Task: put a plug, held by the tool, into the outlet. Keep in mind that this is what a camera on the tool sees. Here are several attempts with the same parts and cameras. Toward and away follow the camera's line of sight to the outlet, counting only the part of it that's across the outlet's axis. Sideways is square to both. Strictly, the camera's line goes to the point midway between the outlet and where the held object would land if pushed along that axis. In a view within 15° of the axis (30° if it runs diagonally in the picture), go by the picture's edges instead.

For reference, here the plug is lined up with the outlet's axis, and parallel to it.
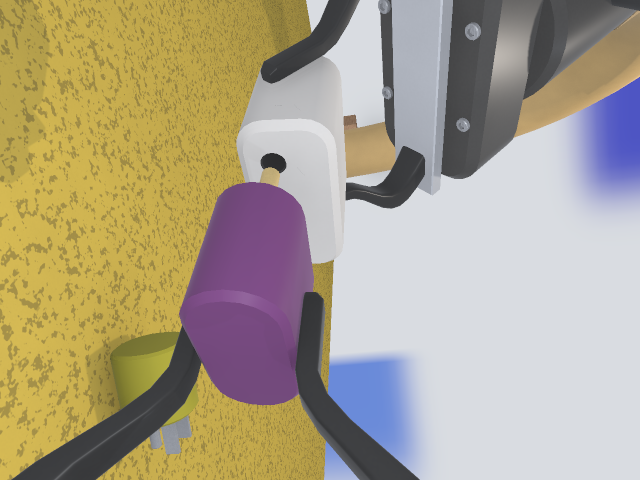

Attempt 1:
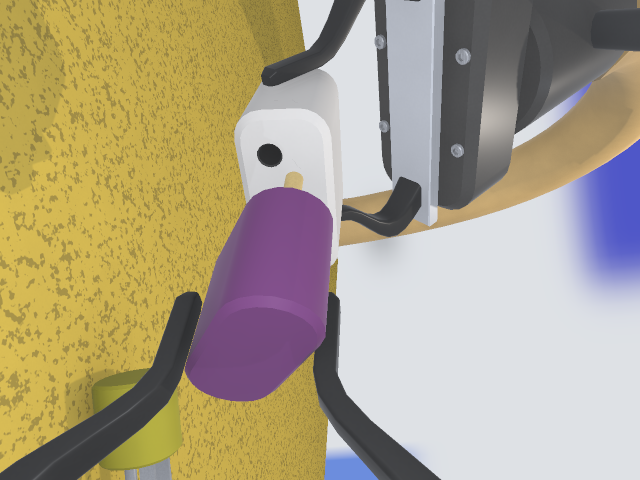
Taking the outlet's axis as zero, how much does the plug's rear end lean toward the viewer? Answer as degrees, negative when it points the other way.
-9
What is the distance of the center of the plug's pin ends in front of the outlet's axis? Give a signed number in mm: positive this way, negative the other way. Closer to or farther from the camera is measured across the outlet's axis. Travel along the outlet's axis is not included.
-0.7
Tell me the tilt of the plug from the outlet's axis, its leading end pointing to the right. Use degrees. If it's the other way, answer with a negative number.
-4
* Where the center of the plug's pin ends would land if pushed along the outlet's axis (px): (282, 193)
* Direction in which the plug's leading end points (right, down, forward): [0.07, -0.72, 0.69]

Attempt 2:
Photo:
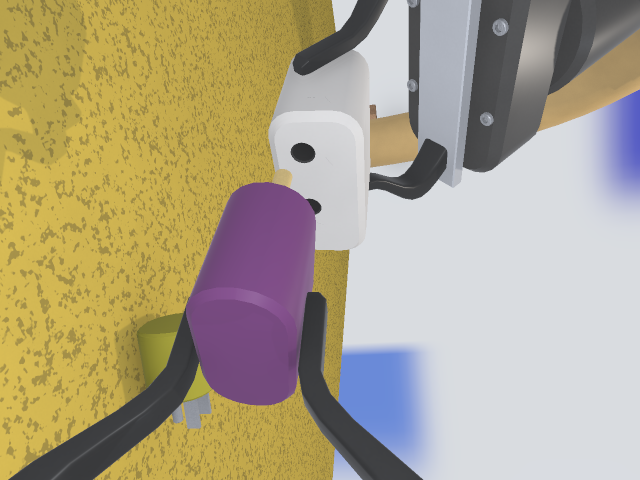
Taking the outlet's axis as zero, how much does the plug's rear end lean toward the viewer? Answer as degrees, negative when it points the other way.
2
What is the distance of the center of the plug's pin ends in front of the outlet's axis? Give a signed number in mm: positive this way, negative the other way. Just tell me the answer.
0.3
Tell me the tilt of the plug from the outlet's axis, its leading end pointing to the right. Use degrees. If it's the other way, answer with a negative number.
1
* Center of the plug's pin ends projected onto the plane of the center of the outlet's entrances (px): (291, 177)
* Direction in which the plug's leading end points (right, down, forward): [0.12, -0.70, 0.70]

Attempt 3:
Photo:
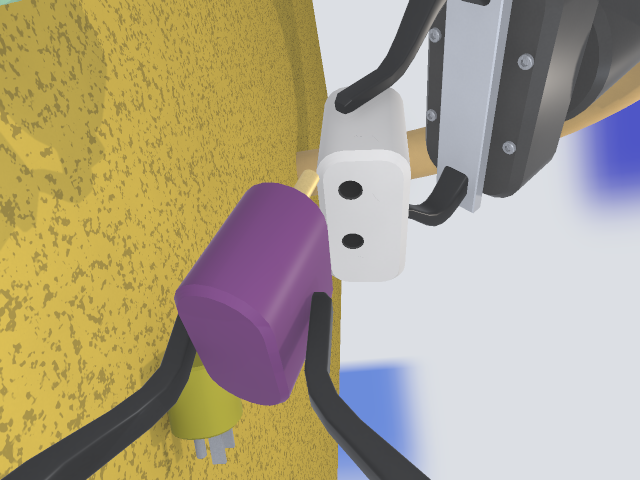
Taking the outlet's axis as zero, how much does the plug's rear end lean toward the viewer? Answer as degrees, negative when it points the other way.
-3
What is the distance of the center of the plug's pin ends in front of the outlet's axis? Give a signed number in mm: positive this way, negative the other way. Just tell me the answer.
9.5
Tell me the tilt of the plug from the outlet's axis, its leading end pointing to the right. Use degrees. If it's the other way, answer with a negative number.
16
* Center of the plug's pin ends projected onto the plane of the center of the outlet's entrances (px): (316, 187)
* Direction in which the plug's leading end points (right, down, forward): [0.34, -0.69, 0.64]

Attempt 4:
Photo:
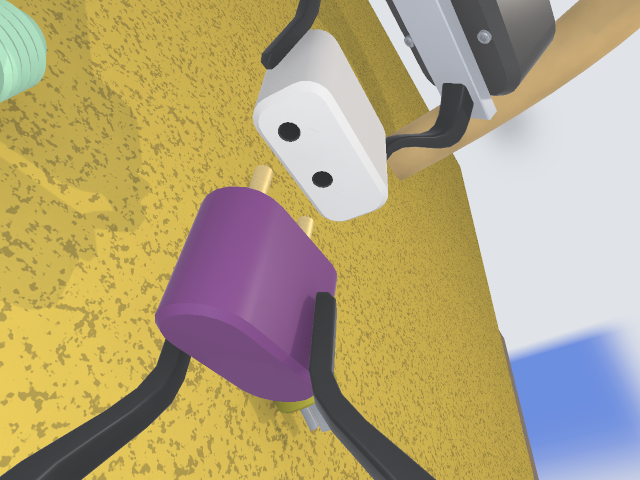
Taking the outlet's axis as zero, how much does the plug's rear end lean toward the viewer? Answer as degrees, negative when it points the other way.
-6
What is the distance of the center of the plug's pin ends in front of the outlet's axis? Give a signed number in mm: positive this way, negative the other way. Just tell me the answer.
4.5
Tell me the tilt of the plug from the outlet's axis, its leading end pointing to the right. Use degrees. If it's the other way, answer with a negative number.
3
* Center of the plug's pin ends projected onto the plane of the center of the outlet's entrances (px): (296, 142)
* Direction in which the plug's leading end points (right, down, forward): [0.14, -0.77, 0.62]

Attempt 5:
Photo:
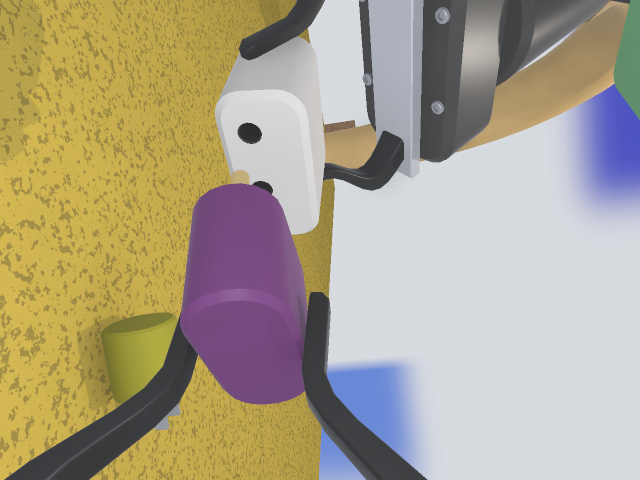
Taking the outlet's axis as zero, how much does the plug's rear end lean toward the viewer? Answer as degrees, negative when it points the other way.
3
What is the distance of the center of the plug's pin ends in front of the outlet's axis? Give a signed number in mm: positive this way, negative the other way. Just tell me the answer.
-1.0
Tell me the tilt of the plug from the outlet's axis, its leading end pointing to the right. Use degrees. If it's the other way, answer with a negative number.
-10
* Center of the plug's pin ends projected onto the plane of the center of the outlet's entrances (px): (261, 167)
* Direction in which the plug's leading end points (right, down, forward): [-0.11, -0.70, 0.70]

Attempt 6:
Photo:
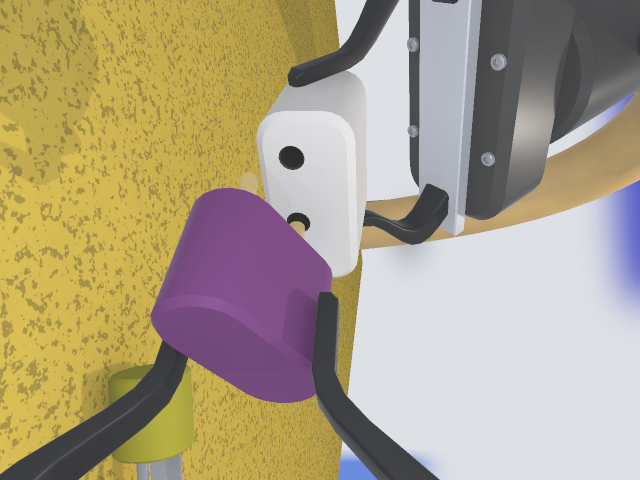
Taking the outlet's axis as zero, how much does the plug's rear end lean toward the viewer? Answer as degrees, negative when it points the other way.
-8
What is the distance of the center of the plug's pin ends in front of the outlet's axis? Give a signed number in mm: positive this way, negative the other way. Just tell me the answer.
-3.6
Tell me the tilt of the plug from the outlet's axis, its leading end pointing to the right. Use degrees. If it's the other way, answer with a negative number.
-8
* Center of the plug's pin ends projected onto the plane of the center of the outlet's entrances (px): (277, 197)
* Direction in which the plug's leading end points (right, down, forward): [0.07, -0.72, 0.69]

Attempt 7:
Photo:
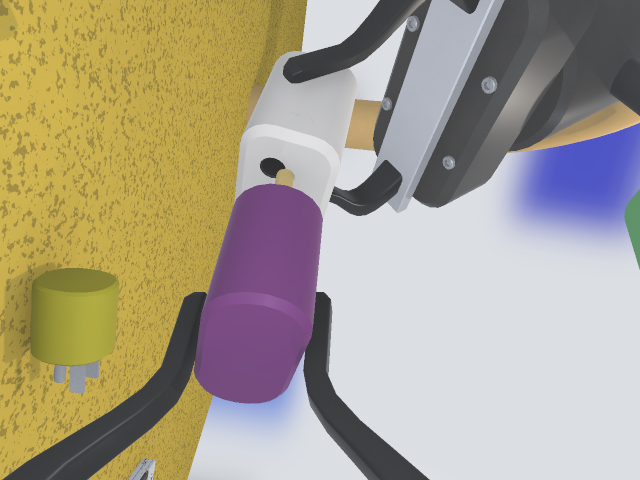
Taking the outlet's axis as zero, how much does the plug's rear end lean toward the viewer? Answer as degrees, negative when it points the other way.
5
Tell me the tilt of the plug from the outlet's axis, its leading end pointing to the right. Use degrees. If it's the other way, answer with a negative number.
-5
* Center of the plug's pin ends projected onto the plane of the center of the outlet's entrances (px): (279, 198)
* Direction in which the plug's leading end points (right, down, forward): [0.07, -0.72, 0.69]
